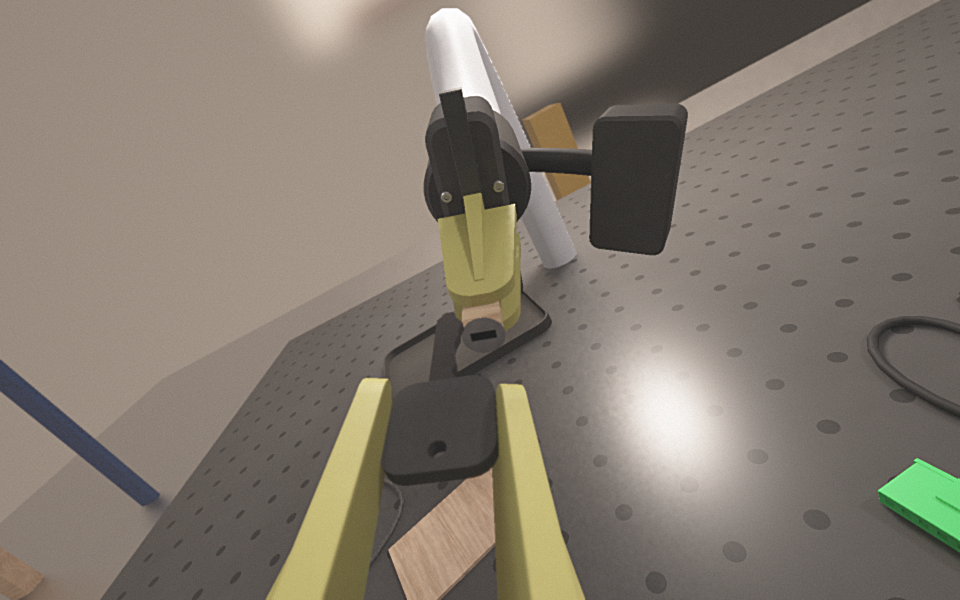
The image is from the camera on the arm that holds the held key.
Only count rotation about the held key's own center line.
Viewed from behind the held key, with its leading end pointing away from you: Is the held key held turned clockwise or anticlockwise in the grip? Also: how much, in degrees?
anticlockwise, 16°
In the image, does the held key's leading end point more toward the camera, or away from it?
away
